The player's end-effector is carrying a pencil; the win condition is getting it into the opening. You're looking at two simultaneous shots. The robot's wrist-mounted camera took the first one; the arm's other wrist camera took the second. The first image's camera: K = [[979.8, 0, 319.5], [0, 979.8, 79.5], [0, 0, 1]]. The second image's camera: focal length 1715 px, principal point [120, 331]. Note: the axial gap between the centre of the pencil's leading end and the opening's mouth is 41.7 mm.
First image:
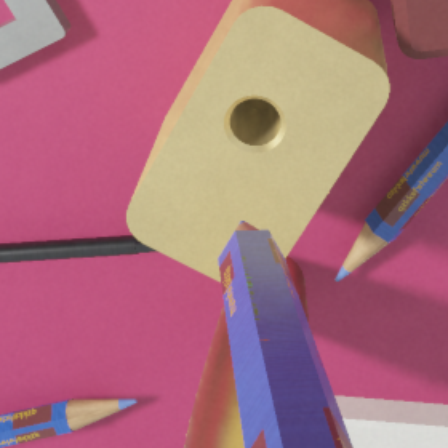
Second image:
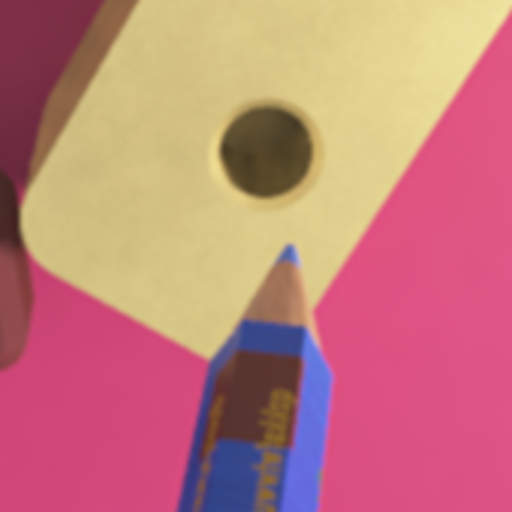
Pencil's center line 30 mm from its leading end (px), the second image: [259, 434]
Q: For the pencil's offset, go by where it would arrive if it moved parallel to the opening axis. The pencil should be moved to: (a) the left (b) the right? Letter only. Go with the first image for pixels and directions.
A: a
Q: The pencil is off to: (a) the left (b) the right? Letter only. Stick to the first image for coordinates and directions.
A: b
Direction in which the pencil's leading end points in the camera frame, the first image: [-0.15, -0.13, 0.98]
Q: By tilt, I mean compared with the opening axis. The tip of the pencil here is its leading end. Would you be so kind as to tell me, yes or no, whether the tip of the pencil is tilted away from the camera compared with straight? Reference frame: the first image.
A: Yes
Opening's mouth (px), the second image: [266, 155]
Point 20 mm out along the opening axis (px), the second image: [279, 201]
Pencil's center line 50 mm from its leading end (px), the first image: [269, 328]
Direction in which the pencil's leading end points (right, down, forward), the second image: [0.16, -0.54, 0.83]
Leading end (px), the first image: [242, 223]
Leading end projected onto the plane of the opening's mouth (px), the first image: [258, 131]
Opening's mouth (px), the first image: [254, 124]
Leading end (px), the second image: [290, 248]
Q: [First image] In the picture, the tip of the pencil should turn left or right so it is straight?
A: right
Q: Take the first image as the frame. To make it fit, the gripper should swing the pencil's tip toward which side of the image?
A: Right
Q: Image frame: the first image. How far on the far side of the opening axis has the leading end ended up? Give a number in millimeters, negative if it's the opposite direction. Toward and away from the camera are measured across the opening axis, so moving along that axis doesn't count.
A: 1.4
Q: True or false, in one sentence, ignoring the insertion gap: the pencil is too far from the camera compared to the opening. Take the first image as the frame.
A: True, it is too far from the camera.
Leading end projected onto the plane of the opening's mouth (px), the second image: [260, 141]
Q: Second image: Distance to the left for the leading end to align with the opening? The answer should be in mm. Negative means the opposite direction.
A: -0.8
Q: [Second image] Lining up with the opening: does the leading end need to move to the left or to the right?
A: Right
